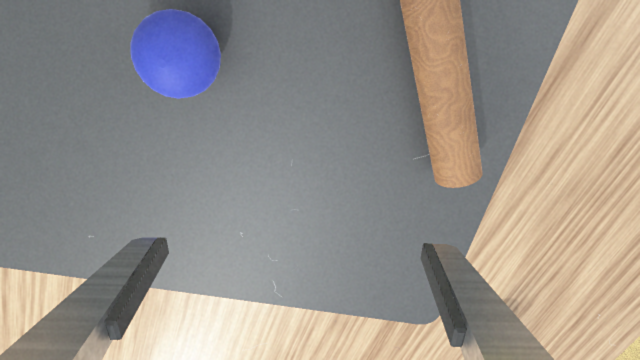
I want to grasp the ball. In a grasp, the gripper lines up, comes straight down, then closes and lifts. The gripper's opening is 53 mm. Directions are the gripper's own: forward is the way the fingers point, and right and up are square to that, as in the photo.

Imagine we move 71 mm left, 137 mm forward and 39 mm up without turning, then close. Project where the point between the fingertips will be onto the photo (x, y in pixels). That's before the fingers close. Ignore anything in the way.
(161, 0)

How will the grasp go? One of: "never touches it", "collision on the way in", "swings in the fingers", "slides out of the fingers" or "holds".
never touches it

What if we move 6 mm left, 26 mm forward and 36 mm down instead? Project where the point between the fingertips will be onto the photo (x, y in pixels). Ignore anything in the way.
(282, 290)

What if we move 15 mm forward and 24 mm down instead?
(299, 285)
